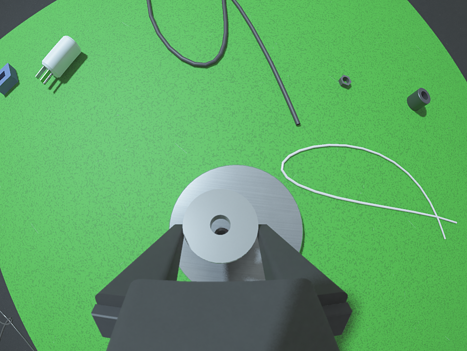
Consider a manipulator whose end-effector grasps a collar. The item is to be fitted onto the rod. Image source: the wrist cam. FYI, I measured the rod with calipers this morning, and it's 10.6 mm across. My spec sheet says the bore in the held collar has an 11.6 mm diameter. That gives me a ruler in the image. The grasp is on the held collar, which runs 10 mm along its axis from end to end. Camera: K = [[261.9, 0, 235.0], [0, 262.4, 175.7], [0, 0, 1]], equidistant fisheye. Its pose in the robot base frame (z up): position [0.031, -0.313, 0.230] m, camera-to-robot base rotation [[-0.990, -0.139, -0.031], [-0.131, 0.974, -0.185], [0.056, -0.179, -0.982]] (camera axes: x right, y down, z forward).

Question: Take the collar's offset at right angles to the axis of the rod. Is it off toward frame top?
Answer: Yes

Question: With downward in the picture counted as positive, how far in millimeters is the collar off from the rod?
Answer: -5.1 mm

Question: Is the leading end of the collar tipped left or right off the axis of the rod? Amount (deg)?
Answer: right, 2°

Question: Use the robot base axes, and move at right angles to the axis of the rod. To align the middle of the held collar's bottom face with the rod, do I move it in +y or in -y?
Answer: +y

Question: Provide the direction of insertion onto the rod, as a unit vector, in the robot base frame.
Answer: [0.00, 0.00, -1.00]

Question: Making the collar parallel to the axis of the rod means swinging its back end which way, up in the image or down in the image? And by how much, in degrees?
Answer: down, 12°

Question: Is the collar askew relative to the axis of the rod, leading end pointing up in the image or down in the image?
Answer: down
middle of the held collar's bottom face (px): [220, 228]
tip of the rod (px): [222, 235]
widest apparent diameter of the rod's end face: 11 px
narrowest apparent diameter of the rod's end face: 11 px
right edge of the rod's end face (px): [227, 235]
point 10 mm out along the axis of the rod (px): [222, 236]
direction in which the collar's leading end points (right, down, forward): [-0.02, 0.37, 0.93]

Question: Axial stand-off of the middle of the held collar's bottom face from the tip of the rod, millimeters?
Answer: Can't tell exactly when looking along the axis: probably 0 to 15 mm. A look from the side would help.
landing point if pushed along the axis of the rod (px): [220, 227]
